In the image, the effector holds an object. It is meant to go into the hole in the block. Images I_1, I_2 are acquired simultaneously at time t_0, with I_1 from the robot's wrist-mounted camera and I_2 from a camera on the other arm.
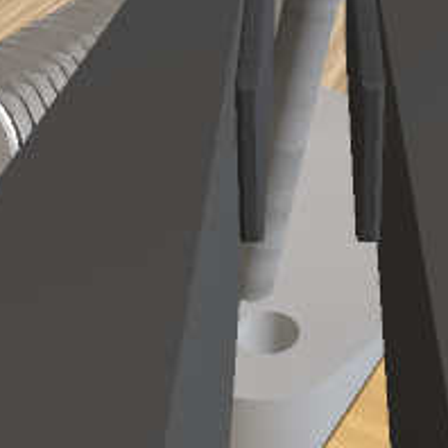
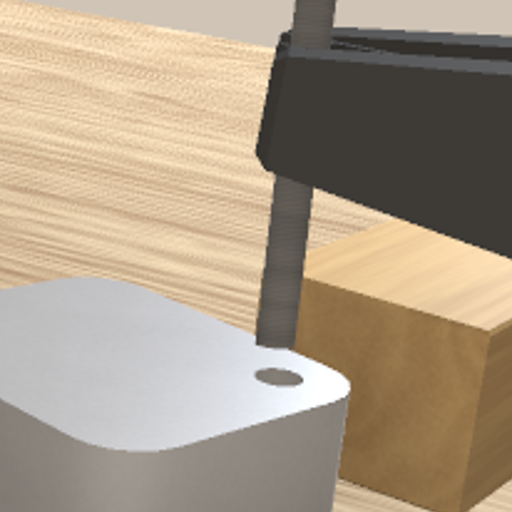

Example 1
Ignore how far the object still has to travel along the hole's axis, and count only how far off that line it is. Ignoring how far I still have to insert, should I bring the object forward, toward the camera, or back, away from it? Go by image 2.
I should bring it back.
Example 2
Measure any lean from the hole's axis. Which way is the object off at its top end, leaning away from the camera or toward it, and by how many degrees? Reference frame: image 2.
Away from the camera, 12°
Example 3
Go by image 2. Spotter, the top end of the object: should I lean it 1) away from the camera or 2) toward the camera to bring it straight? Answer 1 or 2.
2
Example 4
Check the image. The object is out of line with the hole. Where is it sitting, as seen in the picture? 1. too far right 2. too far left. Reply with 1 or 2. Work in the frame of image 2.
2
